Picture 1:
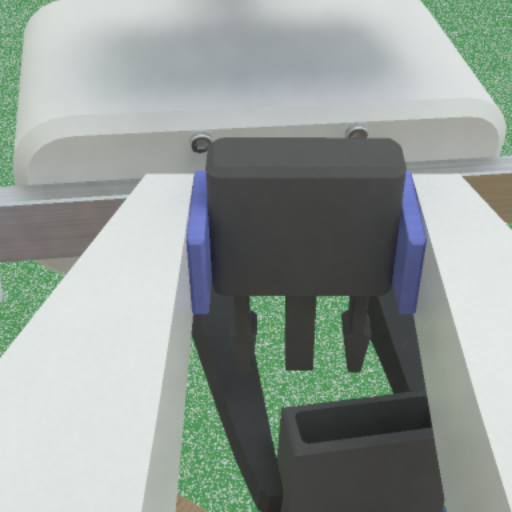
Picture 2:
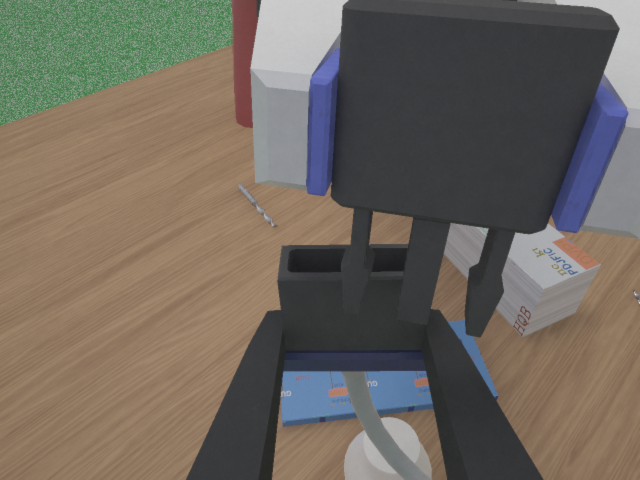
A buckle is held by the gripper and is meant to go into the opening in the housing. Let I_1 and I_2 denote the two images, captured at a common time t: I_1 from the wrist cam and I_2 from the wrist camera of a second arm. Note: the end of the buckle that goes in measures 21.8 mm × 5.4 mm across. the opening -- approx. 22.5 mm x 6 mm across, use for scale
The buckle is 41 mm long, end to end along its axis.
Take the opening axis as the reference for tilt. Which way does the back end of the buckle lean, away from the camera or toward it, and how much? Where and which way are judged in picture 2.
Away from the camera, 6 degrees.
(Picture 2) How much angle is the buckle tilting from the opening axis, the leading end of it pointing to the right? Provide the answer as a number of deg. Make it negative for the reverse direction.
-4
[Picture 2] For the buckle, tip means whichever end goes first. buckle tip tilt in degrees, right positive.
-4
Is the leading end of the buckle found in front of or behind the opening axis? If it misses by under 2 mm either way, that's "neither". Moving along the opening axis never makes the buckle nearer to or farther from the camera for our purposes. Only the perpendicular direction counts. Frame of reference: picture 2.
in front
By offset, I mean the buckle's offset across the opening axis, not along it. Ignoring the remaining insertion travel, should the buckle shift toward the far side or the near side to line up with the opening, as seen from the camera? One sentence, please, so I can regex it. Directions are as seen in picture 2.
It should shift toward the far side.
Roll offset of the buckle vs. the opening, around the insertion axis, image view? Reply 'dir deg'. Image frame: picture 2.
cw 11
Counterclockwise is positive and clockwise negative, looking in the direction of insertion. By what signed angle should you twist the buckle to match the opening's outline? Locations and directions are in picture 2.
+11°
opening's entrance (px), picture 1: (370, 418)
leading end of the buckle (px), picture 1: (298, 358)
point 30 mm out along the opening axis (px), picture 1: (397, 259)
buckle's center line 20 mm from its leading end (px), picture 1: (301, 269)
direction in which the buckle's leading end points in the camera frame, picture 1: [0.00, 0.81, 0.59]
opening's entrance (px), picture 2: (353, 259)
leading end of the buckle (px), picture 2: (412, 312)
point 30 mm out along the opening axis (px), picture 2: (356, 87)
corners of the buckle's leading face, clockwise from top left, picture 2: (349, 289), (479, 312), (481, 337), (343, 312)
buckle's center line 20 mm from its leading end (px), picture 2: (436, 192)
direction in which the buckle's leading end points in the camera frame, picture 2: [-0.04, 0.83, 0.56]
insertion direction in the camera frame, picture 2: [0.03, 0.77, 0.63]
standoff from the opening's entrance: 1 mm
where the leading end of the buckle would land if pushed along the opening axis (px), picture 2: (411, 316)
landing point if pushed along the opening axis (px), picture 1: (298, 362)
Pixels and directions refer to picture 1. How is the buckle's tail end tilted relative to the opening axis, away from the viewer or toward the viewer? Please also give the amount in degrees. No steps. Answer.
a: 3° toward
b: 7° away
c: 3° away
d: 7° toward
d
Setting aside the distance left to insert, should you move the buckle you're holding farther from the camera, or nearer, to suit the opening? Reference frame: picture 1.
Nearer
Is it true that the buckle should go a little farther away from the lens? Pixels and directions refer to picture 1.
No
